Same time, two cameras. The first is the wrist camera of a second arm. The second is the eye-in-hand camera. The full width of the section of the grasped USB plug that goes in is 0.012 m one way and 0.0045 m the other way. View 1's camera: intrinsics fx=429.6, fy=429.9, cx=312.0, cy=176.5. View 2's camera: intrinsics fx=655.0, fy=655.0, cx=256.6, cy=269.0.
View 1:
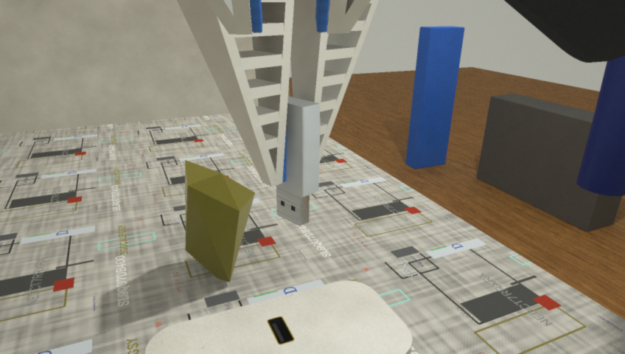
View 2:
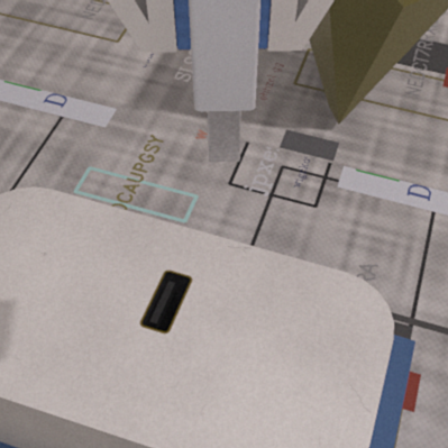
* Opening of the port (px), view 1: (280, 329)
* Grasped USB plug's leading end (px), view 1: (292, 218)
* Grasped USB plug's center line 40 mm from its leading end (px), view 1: (292, 104)
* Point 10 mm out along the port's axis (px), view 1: (280, 307)
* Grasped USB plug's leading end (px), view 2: (222, 132)
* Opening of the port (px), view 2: (166, 300)
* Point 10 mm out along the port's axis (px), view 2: (162, 272)
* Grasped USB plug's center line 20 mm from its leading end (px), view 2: (222, 14)
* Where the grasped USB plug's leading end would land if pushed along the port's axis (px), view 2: (223, 275)
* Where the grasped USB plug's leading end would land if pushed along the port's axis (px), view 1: (292, 308)
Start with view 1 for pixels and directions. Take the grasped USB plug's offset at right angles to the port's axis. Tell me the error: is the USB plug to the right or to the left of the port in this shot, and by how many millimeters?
To the right, 5 millimeters
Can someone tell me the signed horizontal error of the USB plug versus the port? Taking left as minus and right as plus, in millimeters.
+5 mm
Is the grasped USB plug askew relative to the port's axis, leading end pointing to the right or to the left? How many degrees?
0°
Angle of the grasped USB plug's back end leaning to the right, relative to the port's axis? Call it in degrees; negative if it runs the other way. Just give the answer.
0
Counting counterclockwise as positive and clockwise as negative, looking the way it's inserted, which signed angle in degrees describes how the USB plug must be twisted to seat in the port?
-22°
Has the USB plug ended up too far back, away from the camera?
Yes
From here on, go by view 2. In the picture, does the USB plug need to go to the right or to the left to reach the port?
It needs to go to the left.
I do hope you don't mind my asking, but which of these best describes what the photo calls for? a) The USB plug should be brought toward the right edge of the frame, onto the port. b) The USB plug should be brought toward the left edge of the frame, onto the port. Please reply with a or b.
b
